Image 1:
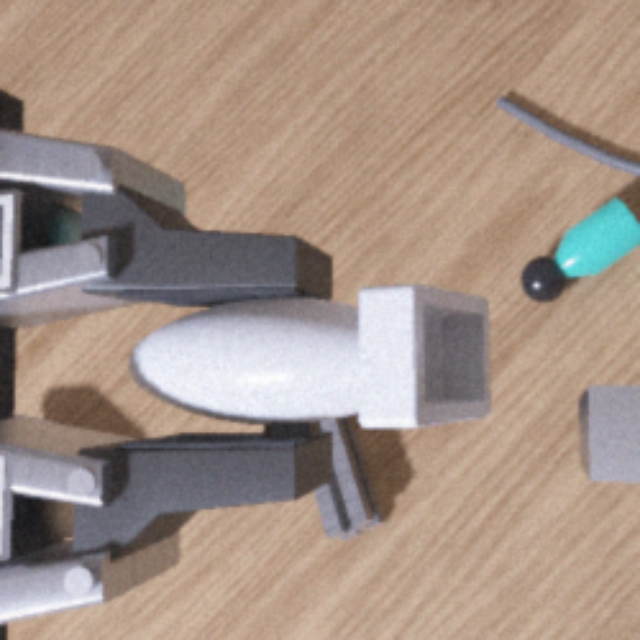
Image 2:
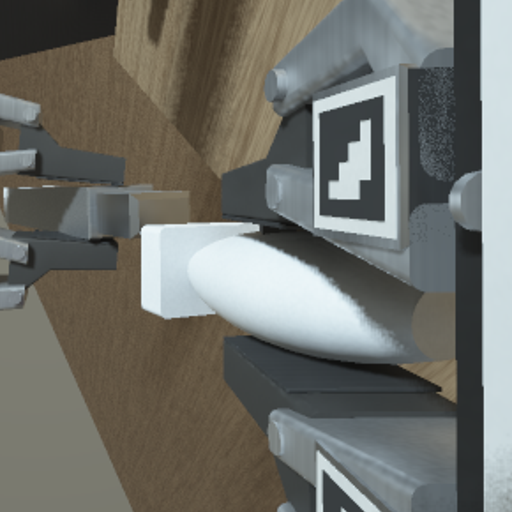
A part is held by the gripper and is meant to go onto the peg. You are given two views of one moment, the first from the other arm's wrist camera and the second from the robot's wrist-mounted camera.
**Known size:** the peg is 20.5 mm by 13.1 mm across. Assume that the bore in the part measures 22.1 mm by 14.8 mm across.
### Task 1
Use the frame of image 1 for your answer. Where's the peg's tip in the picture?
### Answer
(594, 429)

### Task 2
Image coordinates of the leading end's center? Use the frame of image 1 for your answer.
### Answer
(456, 356)

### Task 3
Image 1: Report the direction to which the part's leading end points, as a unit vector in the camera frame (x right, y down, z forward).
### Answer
[0.92, -0.05, -0.39]

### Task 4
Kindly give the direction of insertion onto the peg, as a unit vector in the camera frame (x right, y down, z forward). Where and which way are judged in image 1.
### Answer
[0.92, -0.05, -0.39]

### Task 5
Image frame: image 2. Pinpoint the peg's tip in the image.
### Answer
(164, 214)

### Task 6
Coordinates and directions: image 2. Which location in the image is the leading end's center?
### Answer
(190, 264)

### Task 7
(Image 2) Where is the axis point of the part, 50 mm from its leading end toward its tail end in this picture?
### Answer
(368, 304)

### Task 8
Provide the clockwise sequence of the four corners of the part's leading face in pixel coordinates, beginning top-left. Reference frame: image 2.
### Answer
(140, 225), (236, 221), (237, 301), (141, 310)

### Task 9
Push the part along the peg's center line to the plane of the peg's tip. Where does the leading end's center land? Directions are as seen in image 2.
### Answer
(148, 255)

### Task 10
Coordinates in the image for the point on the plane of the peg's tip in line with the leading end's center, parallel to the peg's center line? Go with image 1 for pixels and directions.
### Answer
(582, 352)

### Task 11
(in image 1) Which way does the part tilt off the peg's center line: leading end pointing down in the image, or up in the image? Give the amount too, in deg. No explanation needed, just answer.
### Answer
0 degrees

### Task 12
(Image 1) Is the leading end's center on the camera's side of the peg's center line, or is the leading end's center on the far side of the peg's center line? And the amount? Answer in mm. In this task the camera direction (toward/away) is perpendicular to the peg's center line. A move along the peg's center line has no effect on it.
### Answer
camera's side, 5.7 mm

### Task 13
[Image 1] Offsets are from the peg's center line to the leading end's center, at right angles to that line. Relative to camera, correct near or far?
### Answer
Far
